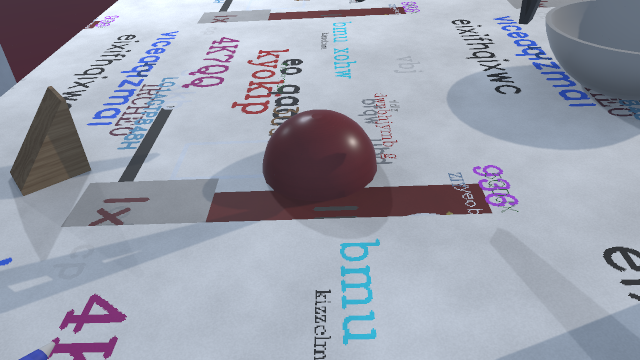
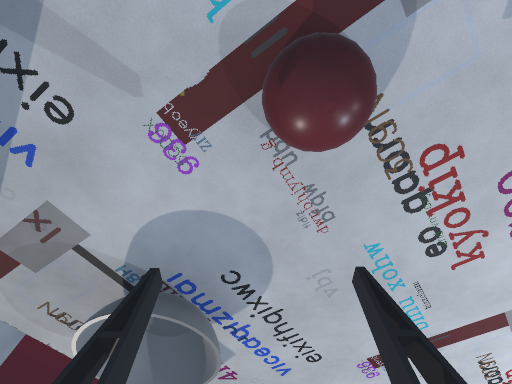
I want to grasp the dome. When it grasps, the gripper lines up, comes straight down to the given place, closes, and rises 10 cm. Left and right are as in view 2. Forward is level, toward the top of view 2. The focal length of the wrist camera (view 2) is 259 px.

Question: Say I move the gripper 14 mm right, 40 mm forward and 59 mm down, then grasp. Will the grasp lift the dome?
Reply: No.

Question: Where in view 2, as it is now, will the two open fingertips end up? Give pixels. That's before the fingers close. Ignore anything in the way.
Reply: (206, 142) and (356, 141)

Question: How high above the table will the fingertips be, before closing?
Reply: 12 mm

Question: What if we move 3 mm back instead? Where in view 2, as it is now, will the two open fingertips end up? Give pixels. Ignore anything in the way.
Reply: (162, 280) and (352, 279)

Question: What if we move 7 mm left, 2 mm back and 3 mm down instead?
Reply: (148, 272) and (334, 271)
